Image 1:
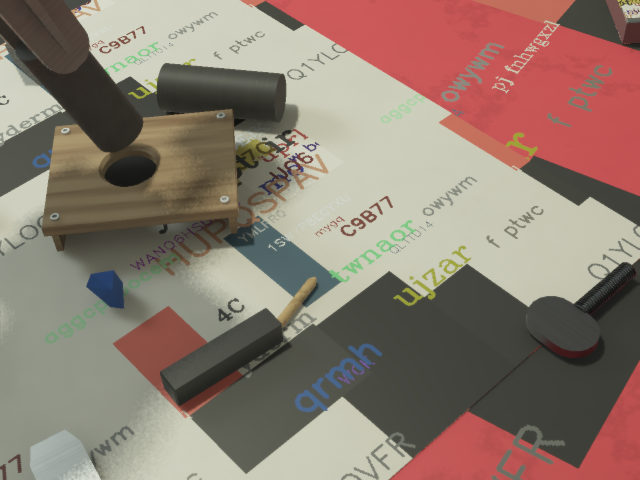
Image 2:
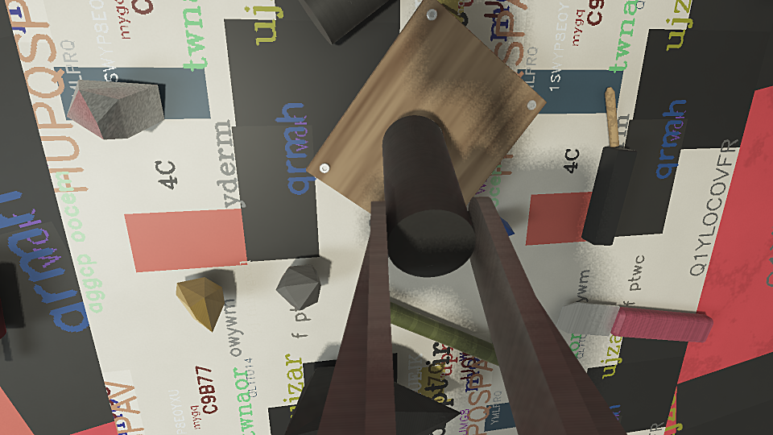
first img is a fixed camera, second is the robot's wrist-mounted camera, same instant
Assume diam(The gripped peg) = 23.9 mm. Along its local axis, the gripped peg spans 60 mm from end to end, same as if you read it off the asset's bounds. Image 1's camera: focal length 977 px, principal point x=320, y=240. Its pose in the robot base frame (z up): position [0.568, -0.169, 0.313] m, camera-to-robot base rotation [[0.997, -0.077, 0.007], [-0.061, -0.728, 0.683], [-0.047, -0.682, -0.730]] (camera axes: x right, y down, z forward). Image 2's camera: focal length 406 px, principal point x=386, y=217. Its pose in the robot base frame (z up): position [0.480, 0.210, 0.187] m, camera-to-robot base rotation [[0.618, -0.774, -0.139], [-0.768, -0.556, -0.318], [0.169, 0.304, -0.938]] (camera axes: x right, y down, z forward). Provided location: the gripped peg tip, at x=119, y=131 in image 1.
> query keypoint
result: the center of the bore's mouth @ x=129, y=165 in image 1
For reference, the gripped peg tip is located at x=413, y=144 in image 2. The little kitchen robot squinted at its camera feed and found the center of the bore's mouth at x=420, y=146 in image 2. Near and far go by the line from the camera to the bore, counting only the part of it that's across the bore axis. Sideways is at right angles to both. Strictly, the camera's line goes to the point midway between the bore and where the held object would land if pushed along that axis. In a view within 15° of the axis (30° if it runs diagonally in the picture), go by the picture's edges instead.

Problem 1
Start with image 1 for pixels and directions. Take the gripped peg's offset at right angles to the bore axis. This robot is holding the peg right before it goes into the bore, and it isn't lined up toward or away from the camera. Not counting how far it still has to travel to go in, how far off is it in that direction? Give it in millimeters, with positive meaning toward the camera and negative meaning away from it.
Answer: -7.3 mm
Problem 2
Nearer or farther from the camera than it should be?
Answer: farther
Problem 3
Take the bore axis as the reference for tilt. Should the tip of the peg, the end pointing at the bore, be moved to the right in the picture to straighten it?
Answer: No
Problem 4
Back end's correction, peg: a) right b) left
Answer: a
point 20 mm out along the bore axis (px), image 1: x=120, y=131
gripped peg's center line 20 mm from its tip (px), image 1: x=95, y=102
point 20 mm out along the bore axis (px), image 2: x=433, y=153
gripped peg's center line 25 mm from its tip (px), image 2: x=419, y=178
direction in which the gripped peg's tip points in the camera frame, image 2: [-0.03, -0.60, 0.80]
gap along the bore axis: 14.6 mm
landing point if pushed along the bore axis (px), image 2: x=405, y=140
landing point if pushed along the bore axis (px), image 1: x=125, y=155
